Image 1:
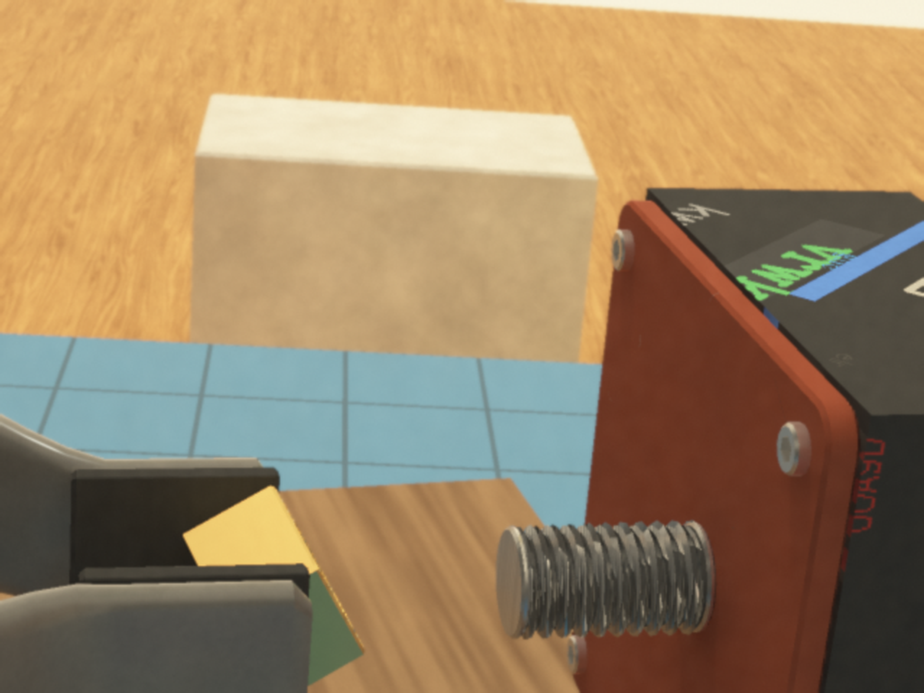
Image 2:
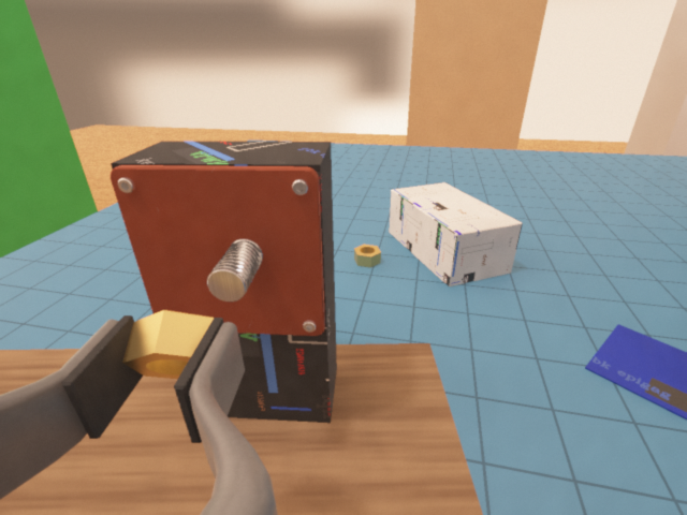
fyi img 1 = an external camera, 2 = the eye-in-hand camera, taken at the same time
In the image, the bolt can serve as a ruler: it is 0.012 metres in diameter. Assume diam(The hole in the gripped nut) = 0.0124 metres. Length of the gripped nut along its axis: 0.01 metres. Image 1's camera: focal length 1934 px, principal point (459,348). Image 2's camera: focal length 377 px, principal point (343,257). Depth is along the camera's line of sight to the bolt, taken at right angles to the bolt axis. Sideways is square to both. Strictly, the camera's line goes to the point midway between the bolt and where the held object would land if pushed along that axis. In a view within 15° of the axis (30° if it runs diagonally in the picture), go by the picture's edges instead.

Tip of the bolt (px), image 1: (508,582)
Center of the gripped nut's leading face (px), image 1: (319,568)
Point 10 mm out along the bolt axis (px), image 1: (412,585)
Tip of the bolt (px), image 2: (226,286)
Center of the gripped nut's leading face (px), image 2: (182,327)
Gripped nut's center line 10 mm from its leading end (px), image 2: (175,367)
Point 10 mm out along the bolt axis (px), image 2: (213,306)
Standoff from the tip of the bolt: 18.8 mm
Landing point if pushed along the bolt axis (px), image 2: (210,286)
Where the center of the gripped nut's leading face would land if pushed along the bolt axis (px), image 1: (497,563)
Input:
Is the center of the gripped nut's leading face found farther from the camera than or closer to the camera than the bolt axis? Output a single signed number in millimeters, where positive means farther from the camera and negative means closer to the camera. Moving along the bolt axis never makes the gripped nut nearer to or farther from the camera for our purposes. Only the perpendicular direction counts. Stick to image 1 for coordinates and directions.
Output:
+4.2
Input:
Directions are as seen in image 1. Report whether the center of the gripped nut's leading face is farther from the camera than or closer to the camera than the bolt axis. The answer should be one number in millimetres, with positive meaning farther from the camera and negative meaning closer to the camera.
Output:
+4.2
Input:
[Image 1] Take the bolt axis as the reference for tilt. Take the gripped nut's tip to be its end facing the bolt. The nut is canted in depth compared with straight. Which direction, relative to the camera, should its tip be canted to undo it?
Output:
Away from the camera
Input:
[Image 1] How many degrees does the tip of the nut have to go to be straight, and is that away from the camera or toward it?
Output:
9°, away from the camera
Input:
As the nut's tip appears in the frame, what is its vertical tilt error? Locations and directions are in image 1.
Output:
Tip tilted up
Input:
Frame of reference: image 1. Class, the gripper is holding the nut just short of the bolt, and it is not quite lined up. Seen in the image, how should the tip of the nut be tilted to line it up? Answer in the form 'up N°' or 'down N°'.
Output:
down 28°
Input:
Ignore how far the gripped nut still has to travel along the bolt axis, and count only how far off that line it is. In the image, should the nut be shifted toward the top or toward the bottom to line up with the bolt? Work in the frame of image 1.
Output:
Toward the bottom
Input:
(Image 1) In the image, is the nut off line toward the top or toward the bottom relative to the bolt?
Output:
Toward the top
